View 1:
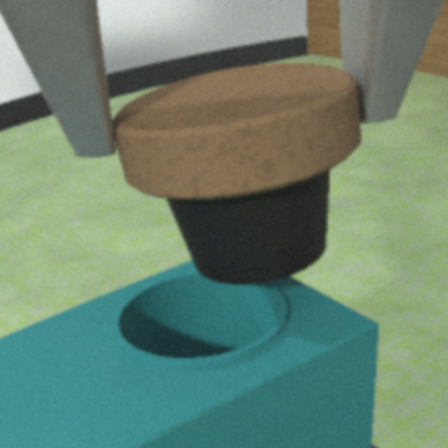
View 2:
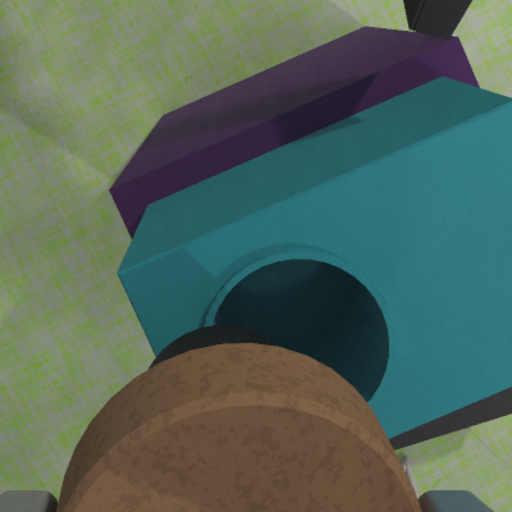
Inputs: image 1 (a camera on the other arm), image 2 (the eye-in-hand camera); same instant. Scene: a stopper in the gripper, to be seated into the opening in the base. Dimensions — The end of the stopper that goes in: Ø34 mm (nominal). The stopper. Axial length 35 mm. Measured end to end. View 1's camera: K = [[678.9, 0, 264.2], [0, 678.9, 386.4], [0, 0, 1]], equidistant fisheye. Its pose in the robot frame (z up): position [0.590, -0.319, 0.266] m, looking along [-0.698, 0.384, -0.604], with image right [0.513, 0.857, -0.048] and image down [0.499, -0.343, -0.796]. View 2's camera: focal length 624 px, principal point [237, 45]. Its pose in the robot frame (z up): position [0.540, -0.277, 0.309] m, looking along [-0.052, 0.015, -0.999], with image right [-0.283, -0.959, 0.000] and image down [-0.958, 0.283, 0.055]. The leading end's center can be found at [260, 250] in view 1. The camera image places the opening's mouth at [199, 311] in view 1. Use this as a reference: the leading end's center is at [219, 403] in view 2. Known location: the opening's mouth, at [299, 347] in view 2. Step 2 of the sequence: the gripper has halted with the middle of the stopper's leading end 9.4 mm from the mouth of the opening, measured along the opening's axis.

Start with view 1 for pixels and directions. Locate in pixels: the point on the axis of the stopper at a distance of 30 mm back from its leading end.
[236, 117]

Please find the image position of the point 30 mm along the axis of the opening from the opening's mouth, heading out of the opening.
[184, 177]

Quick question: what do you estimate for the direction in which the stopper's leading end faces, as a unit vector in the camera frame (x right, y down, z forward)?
[0.15, 0.77, 0.62]

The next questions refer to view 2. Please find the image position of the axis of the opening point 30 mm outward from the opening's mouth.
[320, 459]

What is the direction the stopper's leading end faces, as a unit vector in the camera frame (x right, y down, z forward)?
[-0.11, -0.06, 0.99]

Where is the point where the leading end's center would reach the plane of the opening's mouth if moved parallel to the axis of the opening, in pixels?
[220, 372]

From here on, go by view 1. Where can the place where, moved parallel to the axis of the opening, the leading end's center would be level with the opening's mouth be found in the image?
[262, 288]

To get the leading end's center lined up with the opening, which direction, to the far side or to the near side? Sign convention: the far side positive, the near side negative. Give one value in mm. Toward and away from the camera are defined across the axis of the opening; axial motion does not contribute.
-7.5

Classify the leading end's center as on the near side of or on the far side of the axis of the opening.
far side

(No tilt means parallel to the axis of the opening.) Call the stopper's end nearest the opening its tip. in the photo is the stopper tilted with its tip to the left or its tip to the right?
right

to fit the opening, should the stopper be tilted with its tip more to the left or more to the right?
left
